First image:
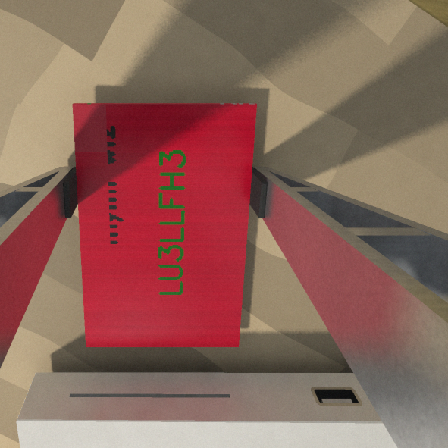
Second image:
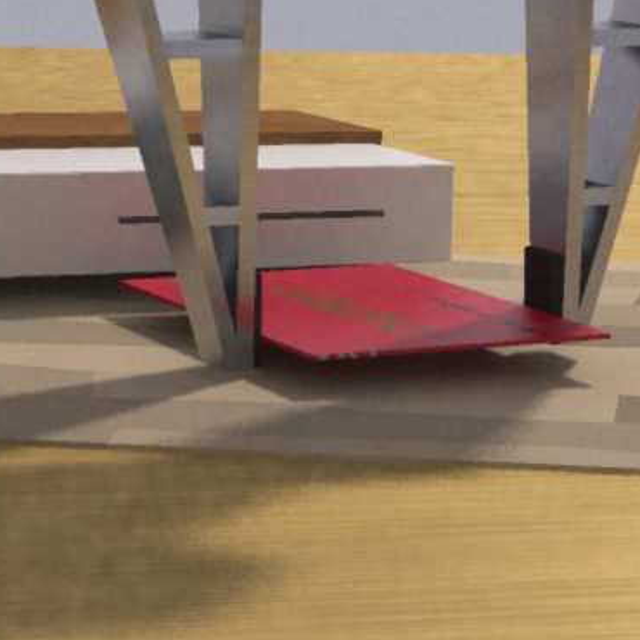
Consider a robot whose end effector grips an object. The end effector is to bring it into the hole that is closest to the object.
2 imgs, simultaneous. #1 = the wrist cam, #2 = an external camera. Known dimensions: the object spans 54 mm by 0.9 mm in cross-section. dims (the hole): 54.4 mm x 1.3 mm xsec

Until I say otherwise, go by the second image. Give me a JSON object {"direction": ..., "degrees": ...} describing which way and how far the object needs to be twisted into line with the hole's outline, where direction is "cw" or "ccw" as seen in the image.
{"direction": "cw", "degrees": 2}

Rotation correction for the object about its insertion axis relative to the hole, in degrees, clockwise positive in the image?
+2

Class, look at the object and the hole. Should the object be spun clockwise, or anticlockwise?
clockwise

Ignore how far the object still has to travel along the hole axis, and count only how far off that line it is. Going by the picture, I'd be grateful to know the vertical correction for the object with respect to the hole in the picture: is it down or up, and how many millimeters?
Up, 10 mm

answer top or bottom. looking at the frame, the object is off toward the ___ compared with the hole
bottom

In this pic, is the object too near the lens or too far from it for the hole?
Too near

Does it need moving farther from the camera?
Yes.
